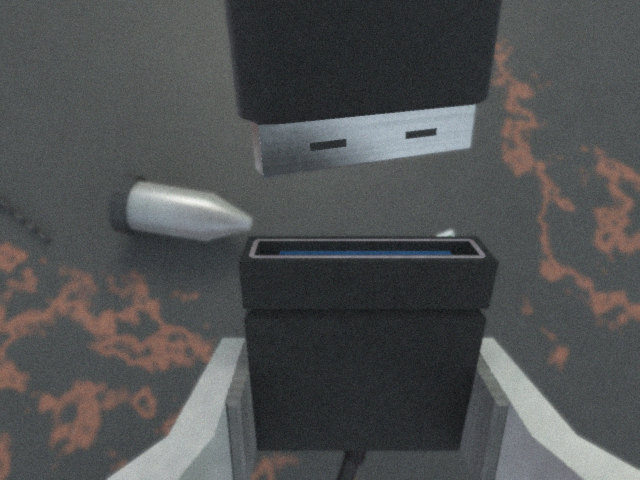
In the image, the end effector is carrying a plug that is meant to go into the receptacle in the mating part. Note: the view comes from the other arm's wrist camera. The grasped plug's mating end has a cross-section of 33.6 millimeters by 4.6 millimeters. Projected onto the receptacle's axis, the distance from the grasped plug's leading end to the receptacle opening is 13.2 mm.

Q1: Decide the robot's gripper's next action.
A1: Twist the plug 21° clockwise, as seen from its tail end. Move the plug 4 mm nearer to the camera. Then slide it straight in.

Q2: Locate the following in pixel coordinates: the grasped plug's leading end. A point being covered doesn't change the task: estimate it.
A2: (368, 158)

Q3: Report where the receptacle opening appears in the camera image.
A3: (365, 248)

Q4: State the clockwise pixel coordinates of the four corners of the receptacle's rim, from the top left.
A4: (258, 241), (469, 241), (480, 255), (254, 255)

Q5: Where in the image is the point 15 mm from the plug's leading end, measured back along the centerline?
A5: (371, 49)

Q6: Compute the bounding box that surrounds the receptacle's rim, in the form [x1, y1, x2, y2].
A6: [254, 241, 480, 255]

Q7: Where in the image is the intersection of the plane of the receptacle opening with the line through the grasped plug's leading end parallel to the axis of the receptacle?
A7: (364, 238)
